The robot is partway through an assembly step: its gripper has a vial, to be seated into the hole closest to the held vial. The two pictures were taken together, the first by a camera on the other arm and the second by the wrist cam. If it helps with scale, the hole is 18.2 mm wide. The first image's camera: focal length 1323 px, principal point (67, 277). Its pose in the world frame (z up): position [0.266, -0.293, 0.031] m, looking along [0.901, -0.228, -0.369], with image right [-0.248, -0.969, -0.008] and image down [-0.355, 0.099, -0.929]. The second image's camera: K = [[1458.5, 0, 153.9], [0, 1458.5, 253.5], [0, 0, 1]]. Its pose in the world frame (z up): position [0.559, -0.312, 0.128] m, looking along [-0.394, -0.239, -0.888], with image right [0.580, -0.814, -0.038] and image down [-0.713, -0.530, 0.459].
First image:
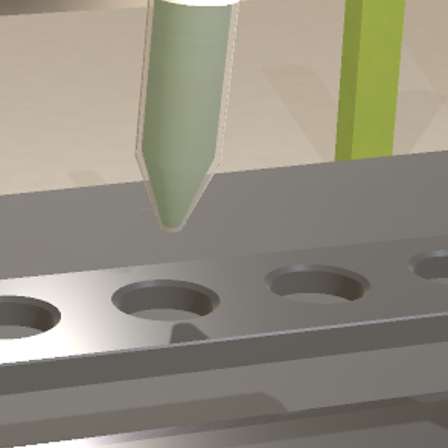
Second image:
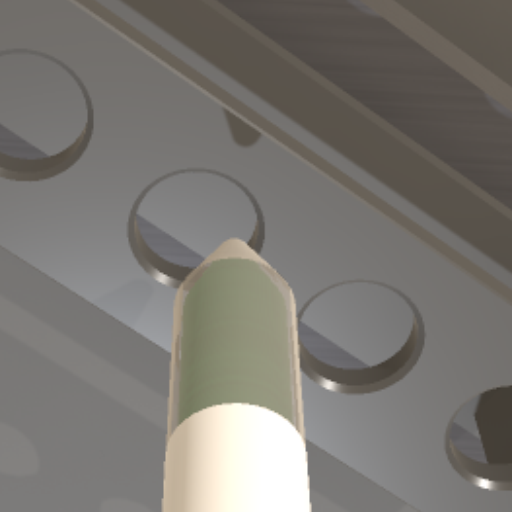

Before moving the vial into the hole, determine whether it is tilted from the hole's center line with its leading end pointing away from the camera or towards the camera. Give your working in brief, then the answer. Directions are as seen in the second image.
If it were straight, the vial would be seen about 27° from end-on
It's seen about 32° from end-on
Its rear end leans 32 - 27 = 5° away from the camera, so its leading end points towards the camera
Final answer: Towards

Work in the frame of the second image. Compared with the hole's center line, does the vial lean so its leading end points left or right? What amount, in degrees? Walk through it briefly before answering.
Leading end at (234, 250)
50 mm back along its center line: (236, 495)
If it were straight, that would be at (239, 462)
The difference has a component of 2.6 px left
At about 9.23 px/mm, that's 2.6 / 9.23 = 0.3 mm
Its rear end leans asin(0.3 / 50) = 0° that way
Final answer: 0 degrees
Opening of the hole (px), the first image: (165, 299)
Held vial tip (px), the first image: (170, 228)
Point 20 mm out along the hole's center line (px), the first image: (167, 197)
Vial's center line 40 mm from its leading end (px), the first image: (191, 17)
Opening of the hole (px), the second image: (196, 231)
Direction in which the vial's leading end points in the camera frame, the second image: [0.04, -0.54, 0.84]
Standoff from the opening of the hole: 11.9 mm
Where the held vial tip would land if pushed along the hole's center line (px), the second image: (233, 213)
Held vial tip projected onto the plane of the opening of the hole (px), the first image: (169, 287)
